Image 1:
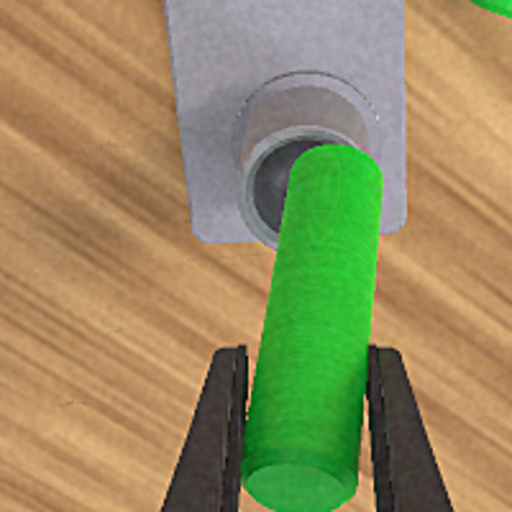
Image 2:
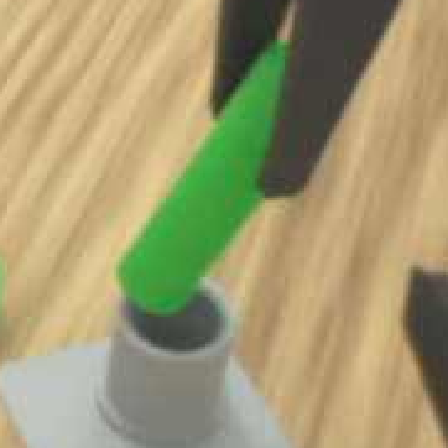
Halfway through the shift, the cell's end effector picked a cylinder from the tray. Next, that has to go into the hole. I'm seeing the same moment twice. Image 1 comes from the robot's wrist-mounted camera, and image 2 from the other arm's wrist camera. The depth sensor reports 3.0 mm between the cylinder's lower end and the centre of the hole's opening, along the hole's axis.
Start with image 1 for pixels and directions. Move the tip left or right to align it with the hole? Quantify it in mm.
4.6 mm left
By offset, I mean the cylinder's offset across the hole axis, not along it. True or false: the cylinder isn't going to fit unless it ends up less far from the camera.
False
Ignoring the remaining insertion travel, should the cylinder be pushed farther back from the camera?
Yes.
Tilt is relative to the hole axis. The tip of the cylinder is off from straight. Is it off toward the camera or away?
toward
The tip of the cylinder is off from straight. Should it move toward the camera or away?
away
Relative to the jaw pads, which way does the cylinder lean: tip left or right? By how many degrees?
6.1° right
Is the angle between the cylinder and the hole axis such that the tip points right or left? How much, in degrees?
6.9° right
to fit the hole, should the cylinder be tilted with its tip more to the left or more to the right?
left
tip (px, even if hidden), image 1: (337, 175)
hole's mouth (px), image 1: (307, 194)
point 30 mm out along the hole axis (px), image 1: (307, 287)
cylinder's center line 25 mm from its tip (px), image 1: (320, 303)
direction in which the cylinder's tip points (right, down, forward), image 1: [0.11, -0.75, 0.65]
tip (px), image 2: (146, 288)
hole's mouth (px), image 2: (176, 313)
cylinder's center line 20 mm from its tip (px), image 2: (202, 211)
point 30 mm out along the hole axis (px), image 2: (200, 186)
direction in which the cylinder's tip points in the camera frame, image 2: [-0.43, 0.66, 0.61]
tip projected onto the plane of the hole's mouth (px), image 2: (144, 299)
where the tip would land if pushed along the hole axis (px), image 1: (336, 167)
